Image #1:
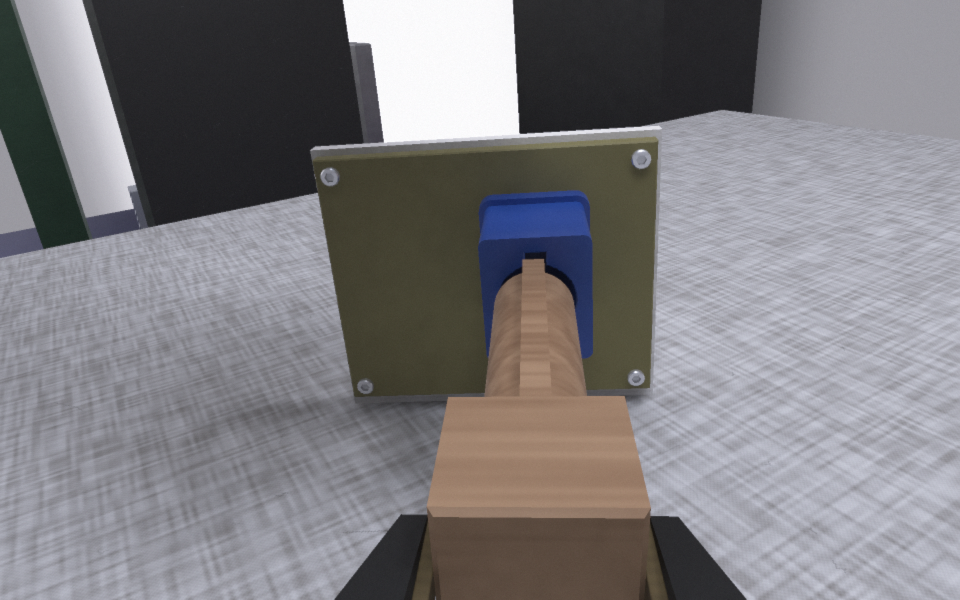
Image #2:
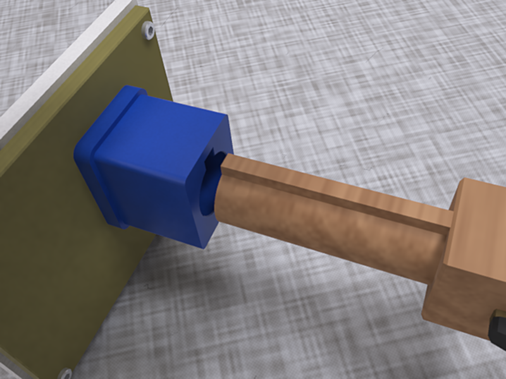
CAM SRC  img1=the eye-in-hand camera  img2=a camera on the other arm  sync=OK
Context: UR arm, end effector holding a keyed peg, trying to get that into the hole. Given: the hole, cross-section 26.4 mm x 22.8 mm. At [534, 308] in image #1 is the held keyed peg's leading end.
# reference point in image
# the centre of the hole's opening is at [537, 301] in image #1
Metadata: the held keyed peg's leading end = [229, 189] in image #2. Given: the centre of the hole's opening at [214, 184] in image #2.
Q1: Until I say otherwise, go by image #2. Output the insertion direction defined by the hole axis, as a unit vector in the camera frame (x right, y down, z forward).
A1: [-0.92, -0.26, 0.29]
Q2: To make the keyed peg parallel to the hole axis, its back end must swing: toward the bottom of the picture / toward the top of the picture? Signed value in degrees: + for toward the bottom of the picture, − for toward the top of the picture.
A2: 0
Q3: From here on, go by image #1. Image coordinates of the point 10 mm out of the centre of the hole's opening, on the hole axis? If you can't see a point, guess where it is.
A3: [537, 316]
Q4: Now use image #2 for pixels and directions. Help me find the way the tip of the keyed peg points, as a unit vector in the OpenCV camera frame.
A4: [-0.92, -0.26, 0.29]
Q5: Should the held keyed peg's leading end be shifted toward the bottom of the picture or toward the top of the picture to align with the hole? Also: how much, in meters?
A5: Up, 0.0005 m
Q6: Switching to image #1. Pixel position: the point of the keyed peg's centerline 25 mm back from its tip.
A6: [534, 351]
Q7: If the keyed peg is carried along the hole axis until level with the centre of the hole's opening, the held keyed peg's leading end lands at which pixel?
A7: [533, 299]
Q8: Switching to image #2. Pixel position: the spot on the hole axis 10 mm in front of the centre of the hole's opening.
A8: [241, 191]
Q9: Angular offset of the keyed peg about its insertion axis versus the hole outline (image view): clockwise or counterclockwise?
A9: clockwise
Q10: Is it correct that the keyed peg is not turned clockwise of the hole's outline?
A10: No
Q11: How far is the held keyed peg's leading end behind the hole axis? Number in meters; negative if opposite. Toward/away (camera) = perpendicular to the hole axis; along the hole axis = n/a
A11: -0.0009
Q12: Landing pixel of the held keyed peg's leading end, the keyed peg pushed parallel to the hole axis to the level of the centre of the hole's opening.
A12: [213, 185]
